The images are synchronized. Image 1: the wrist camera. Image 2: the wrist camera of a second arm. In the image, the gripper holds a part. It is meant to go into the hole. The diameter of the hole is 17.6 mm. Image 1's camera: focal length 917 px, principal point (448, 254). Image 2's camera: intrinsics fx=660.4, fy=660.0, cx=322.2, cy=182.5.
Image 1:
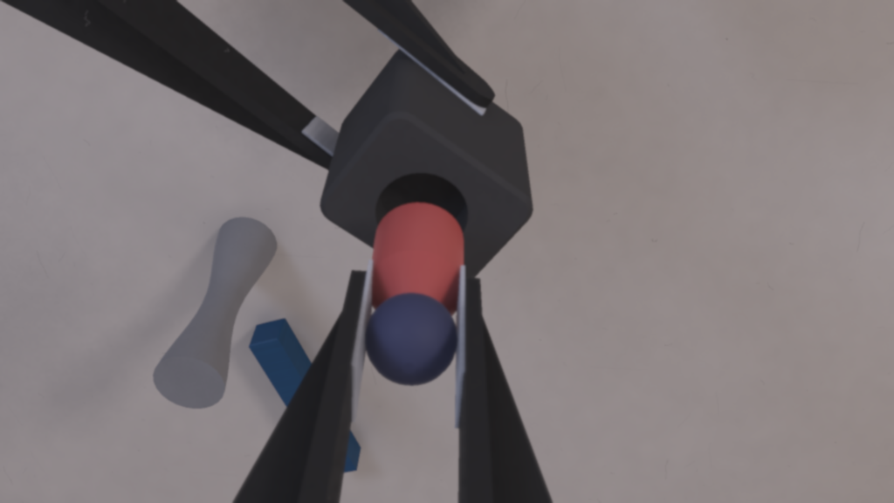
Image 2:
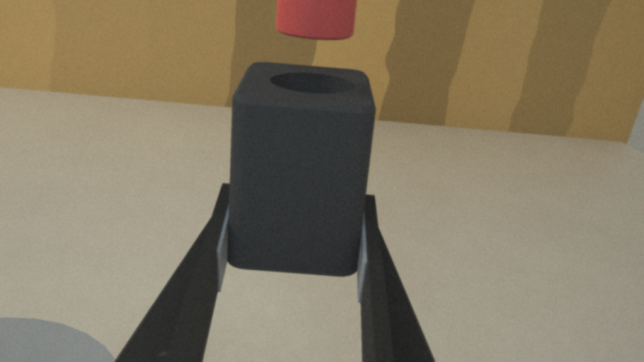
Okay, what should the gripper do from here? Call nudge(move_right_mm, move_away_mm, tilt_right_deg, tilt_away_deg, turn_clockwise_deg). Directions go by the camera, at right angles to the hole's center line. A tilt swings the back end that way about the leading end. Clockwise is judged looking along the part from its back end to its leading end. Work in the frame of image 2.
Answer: nudge(0.4, 0.3, 0, 0, 0)
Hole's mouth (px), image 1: (421, 214)
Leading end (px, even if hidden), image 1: (419, 239)
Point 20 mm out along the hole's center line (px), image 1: (417, 272)
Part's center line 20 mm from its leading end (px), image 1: (414, 304)
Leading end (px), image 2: (314, 33)
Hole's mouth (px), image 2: (312, 82)
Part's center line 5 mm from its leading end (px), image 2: (316, 7)
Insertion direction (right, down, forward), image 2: [-0.08, 0.92, 0.38]
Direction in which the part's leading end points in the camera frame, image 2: [-0.08, 0.92, 0.38]
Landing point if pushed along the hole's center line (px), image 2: (310, 82)
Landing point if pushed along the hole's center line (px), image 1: (421, 212)
